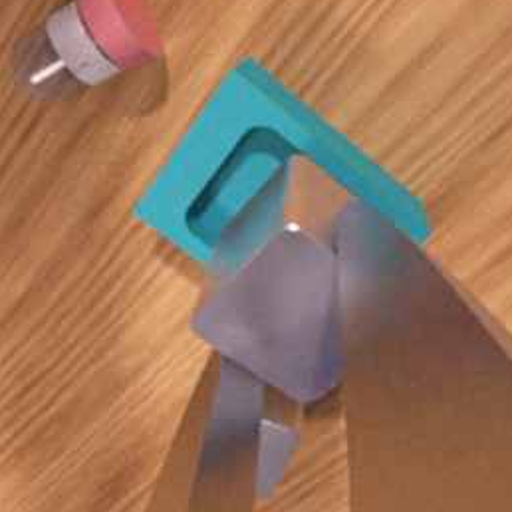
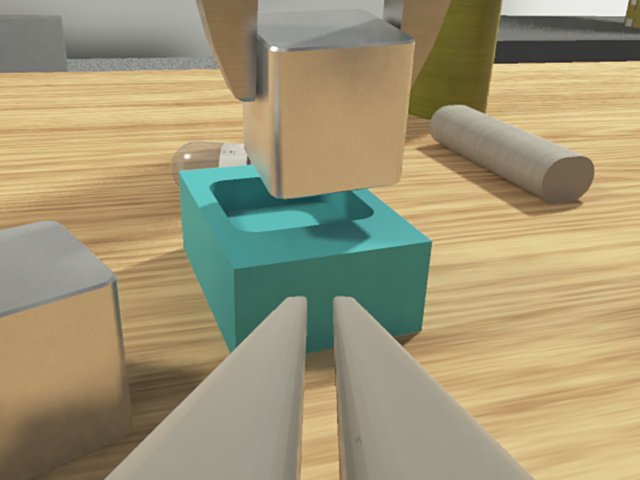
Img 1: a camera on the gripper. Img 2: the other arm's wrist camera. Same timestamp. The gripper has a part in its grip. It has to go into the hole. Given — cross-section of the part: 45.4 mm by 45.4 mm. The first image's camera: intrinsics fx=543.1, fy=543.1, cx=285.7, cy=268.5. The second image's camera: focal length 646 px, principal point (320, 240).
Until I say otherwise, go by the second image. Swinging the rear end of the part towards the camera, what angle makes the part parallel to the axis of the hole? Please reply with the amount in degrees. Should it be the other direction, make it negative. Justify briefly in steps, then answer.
If it were straight, the part would be seen about 72° from end-on
It's seen about 65° from end-on
Its rear end leans 72 - 65 = 7° nearer to the camera, so its leading end points further from the camera
=> -7
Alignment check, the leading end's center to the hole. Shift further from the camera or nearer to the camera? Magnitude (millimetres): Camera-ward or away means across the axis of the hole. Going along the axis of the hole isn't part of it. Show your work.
The second image: leading end at (319, 164), hole at (288, 198)
The first image: leading end at (303, 237), hole at (271, 216)
Let g be the gap along the axis, d the offset away from the second image's camera, and s the offset to the right in the second image
s ≈ 10.7 mm
In the second image it looks 12.1 mm out along the axis: 0.93 g + 0.36 d - 0.01 s = 12.1
In the first image it looks 12.6 mm across the axis (right is positive): -0.76 d + 0.64 s = 12.6
Solving: g = 16.1 mm, d = -7.6 mm
=> further, 7.6 mm
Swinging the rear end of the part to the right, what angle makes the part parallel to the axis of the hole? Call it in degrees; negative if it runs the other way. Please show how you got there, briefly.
Leading end at (319, 164)
30 mm back along its center line: (321, 80)
If it were straight, that would be at (322, 77)
The difference has a component of 1.0 px to the left
At about 3.06 px/mm, that's 1.0 / 3.06 = 0.3 mm
Its rear end leans asin(0.3 / 30) = 1° that way, so its leading end points to the right
=> 1
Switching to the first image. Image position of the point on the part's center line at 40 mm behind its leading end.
(299, 309)
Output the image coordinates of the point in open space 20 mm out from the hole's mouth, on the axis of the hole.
(263, 238)
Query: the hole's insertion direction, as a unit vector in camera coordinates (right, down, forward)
[0.10, -0.46, 0.88]
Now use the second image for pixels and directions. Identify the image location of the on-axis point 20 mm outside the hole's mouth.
(289, 146)
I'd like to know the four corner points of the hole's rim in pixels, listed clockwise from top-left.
(204, 181), (327, 170), (382, 216), (238, 234)
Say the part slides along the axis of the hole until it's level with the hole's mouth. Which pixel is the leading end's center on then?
(317, 206)
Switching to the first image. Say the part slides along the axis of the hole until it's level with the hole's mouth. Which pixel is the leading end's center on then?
(307, 219)
